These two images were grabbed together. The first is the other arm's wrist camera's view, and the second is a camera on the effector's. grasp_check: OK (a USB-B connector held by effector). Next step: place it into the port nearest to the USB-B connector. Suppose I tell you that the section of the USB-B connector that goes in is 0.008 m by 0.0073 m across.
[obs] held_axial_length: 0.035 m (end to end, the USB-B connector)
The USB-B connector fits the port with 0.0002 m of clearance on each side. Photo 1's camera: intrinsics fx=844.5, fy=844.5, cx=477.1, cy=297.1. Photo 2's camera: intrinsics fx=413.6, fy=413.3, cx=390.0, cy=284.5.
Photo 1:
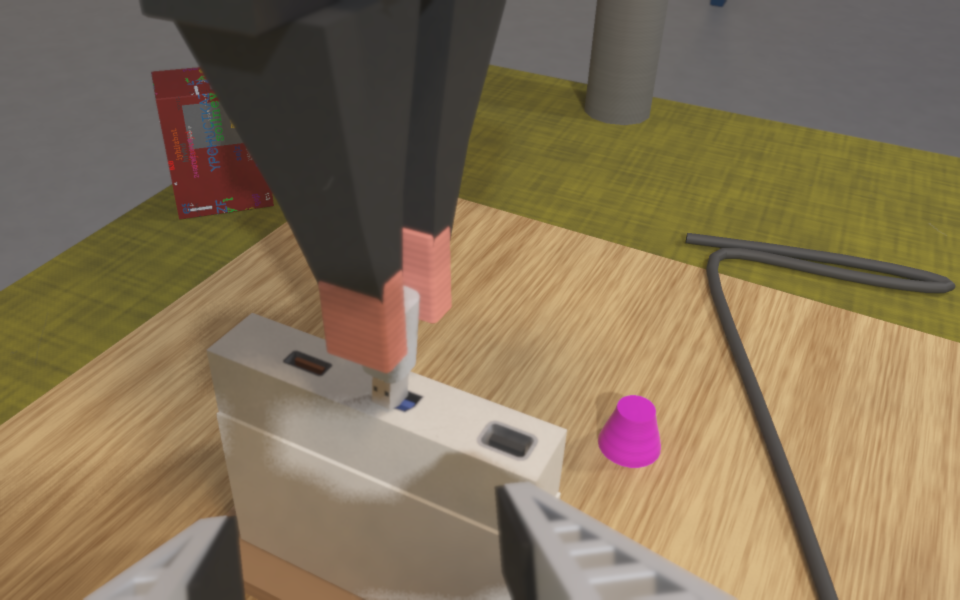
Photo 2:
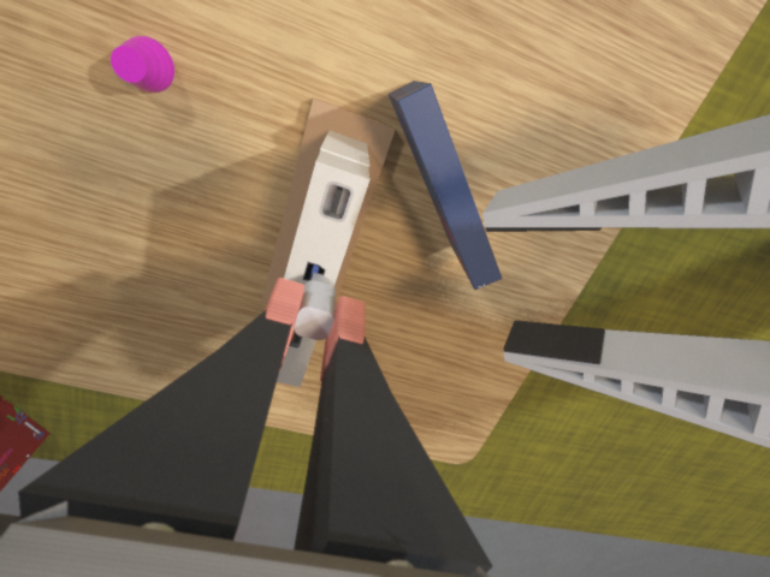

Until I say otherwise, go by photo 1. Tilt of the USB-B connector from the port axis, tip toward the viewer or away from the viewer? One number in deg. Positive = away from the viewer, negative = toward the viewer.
2.5
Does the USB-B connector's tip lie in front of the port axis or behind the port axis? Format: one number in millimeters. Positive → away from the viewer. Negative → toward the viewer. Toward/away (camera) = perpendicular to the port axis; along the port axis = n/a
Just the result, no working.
-1
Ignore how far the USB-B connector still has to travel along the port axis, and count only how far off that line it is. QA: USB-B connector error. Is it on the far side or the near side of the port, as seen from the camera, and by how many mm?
Near side, 1 mm
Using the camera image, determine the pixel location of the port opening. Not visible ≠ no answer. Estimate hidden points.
x=402, y=400
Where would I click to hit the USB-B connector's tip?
x=387, y=398
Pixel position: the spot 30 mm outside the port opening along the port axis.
x=401, y=312
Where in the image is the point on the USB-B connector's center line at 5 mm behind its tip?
x=388, y=385
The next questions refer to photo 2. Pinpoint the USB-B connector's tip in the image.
x=319, y=283
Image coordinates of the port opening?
x=314, y=273
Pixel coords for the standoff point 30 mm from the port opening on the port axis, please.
x=306, y=310
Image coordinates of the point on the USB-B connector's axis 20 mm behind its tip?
x=316, y=304
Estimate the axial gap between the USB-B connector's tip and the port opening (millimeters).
2
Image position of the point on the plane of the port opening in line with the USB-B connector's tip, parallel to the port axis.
x=319, y=281
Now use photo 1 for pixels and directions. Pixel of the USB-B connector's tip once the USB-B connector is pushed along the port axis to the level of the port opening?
x=388, y=403
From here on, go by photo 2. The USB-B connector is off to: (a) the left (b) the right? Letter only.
b
